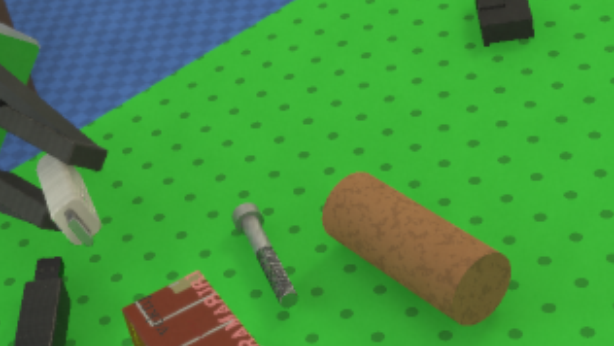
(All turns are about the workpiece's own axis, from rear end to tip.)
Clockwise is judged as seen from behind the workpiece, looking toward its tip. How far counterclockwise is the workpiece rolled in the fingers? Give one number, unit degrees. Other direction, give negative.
29
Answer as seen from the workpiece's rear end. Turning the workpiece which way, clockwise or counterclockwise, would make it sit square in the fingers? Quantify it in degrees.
clockwise, 29°
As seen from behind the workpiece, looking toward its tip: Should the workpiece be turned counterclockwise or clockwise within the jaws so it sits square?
clockwise
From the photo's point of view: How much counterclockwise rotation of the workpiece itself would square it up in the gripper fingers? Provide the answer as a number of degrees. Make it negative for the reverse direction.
29
